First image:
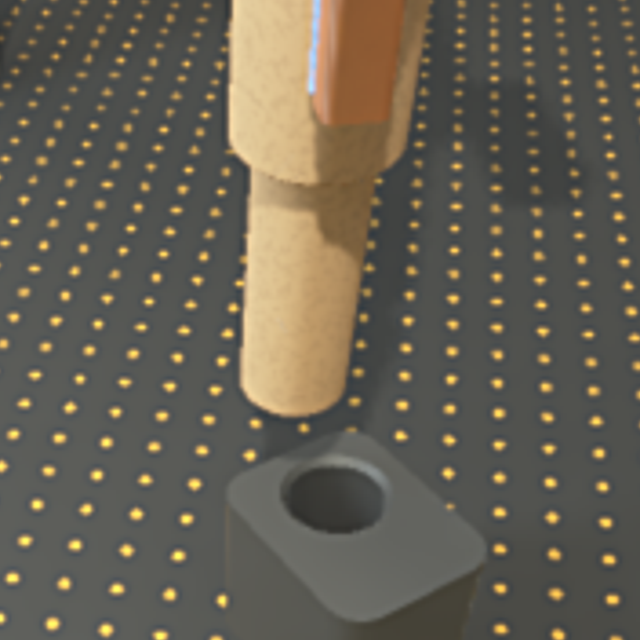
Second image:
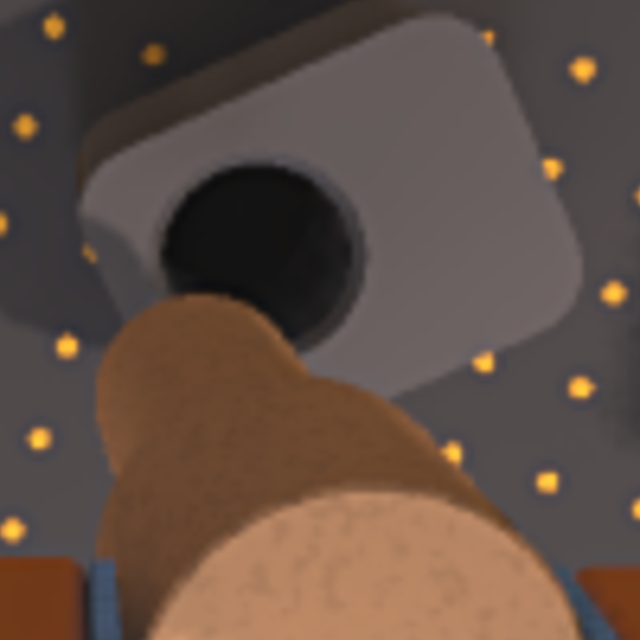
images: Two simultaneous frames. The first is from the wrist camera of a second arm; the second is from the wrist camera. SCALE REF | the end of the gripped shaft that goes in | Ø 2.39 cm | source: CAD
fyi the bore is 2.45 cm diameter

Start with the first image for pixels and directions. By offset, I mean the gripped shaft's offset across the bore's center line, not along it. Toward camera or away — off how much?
6.5 mm away from the camera.
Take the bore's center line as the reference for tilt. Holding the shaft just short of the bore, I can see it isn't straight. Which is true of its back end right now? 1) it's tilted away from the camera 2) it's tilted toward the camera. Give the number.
2
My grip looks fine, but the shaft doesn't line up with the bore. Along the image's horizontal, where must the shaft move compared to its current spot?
To the right of it.
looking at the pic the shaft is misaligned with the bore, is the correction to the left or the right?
to the right
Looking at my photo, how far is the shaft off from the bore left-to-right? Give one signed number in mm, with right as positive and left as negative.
-12.8 mm
